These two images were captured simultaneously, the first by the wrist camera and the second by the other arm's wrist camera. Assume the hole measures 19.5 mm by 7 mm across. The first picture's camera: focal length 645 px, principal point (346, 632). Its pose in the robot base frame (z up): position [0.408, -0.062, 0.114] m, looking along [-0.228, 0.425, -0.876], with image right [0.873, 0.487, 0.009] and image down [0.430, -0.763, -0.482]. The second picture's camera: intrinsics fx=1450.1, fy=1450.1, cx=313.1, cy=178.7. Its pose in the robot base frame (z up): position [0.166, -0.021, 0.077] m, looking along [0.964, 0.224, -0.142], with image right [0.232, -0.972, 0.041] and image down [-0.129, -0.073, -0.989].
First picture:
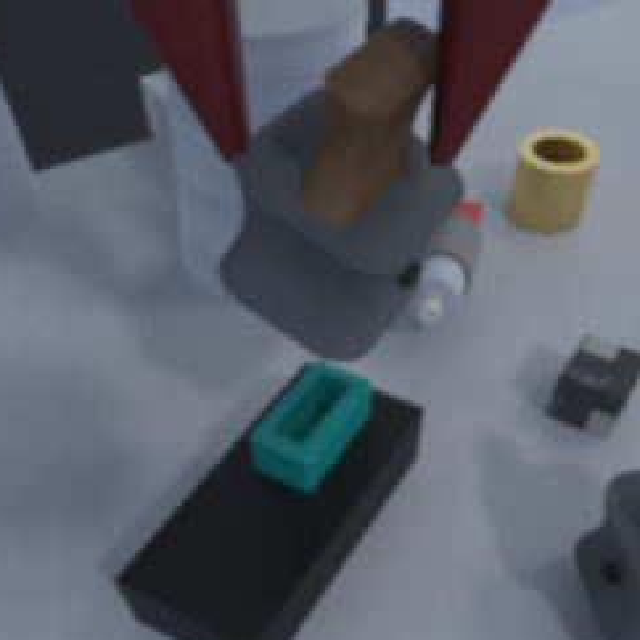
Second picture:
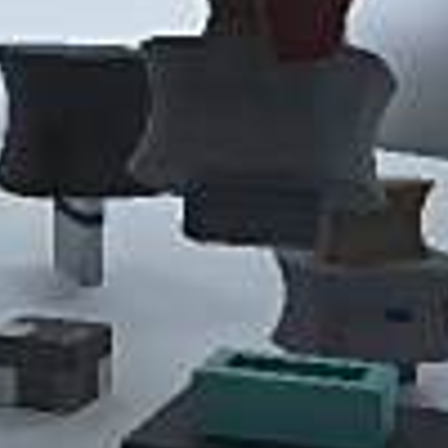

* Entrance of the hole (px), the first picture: (312, 407)
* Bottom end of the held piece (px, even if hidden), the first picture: (315, 308)
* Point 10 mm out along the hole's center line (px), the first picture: (310, 364)
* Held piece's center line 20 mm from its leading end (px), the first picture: (347, 205)
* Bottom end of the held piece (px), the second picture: (253, 244)
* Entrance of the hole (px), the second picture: (295, 367)
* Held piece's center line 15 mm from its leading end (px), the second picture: (264, 135)
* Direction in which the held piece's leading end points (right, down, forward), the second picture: [-0.10, 0.98, -0.17]
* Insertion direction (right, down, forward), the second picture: [-0.04, 0.99, 0.14]
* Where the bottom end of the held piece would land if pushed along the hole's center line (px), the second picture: (249, 367)
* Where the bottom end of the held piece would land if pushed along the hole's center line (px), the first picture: (317, 385)
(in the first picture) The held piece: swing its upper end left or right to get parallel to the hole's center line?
Left
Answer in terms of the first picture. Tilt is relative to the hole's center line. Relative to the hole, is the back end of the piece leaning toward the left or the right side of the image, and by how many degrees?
Toward the right side, 16 degrees
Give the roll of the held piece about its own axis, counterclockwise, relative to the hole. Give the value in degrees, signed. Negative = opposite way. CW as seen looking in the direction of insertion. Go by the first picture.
0
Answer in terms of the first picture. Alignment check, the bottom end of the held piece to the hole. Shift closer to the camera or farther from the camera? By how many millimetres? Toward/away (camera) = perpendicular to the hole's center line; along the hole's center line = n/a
6.3 mm closer
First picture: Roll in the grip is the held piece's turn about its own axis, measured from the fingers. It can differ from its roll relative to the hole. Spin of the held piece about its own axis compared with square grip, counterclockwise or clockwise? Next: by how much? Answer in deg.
30° clockwise
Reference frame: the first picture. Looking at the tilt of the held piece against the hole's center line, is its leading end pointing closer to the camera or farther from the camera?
Farther
